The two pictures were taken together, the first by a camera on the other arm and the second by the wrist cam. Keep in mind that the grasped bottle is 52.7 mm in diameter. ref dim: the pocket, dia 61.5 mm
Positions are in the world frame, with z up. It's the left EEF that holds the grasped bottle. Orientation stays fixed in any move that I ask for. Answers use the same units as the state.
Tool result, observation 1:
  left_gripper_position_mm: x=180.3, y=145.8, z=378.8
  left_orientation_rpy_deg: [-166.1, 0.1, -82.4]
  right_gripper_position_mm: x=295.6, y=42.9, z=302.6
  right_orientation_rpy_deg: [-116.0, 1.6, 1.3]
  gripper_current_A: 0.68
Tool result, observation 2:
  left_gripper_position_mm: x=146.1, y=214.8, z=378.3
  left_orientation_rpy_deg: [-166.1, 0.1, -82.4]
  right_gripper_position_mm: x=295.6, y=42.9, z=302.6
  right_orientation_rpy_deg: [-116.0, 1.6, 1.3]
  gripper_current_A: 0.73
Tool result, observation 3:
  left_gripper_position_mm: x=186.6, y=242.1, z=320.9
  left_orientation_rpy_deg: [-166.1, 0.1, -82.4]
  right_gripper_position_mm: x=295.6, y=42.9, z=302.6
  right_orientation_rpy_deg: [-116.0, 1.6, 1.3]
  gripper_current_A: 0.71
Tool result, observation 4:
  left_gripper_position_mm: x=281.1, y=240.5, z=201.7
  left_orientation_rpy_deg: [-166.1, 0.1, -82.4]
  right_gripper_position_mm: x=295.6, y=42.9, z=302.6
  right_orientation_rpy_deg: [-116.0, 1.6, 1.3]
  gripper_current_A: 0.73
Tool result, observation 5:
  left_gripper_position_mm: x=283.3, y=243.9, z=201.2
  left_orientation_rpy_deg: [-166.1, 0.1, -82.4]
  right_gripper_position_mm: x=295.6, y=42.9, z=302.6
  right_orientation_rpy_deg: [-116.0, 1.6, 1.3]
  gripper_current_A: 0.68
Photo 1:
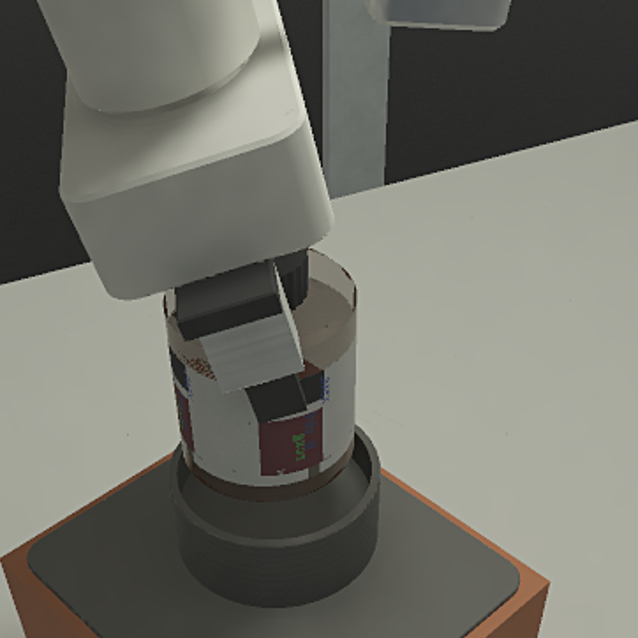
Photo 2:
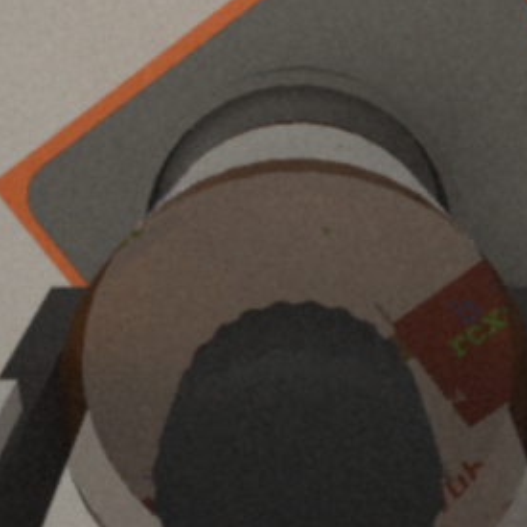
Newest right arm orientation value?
[-116.0, 1.6, 1.3]
